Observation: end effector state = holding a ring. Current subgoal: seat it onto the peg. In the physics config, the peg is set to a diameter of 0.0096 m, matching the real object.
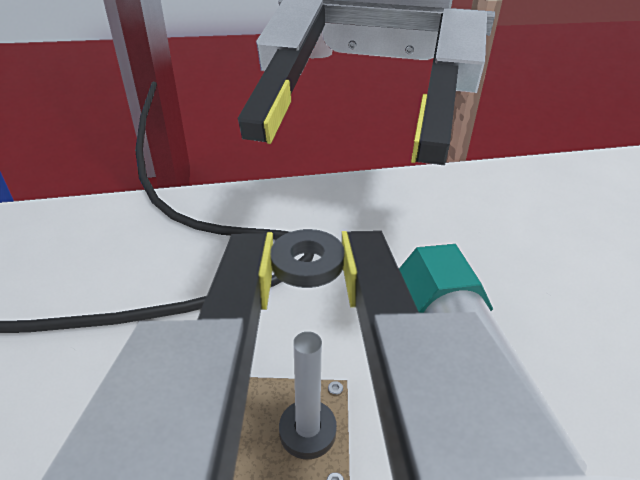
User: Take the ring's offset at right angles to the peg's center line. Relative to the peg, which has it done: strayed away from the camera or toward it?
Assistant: away
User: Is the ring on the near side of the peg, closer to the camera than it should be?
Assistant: No
